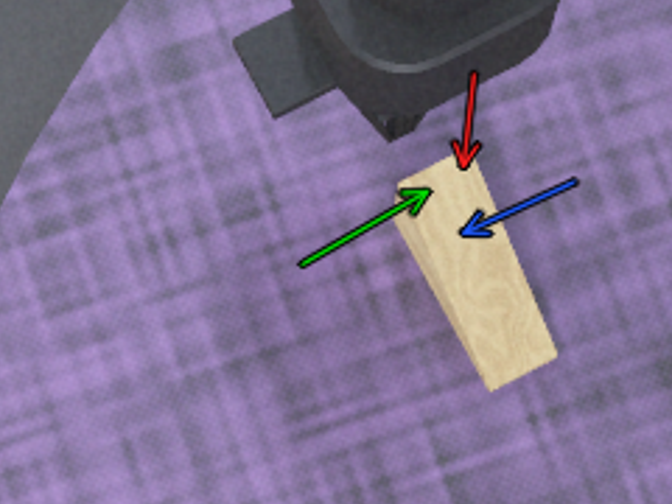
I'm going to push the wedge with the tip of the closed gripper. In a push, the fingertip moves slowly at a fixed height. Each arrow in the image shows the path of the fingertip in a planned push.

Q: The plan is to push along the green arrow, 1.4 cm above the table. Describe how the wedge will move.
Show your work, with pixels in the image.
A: The push goes from (302, 264) to (427, 191).
In the image, it goes mostly right.
The center of mass is at (463, 251).
The push's line passes above the center of mass.
Pushing right, above the center of mass, turns it clockwise.
Answer: It slides, and turns clockwise by about 30° (seen from above).
